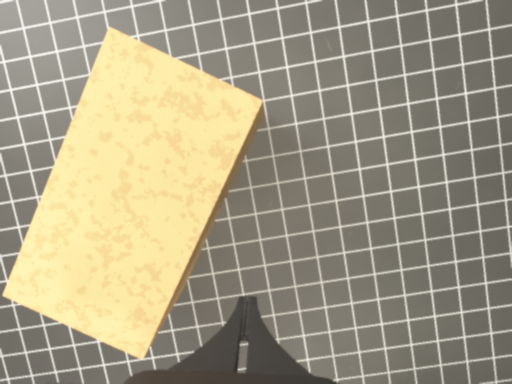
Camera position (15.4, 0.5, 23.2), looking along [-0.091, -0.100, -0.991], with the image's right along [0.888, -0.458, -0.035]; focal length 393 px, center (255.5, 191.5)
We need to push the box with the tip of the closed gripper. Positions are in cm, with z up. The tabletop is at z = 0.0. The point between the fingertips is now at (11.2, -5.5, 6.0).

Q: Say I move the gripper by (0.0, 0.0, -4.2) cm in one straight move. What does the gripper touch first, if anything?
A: The box
